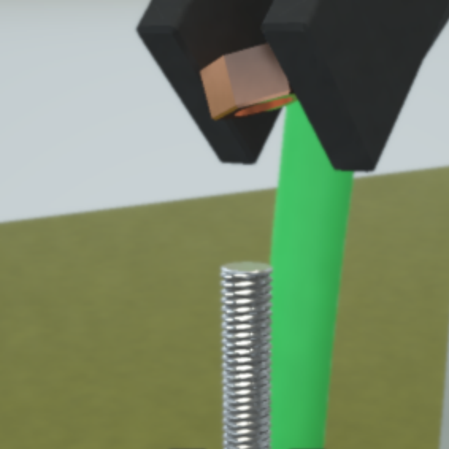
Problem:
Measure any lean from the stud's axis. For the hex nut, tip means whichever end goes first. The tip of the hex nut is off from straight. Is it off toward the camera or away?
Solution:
toward
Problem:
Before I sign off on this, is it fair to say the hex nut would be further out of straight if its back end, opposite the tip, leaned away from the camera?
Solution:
Yes
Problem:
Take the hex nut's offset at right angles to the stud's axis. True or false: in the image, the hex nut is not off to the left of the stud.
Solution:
True
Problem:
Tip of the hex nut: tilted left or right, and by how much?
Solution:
Right by 15°
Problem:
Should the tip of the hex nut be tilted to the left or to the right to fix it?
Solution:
The tip should be tilted to the left.
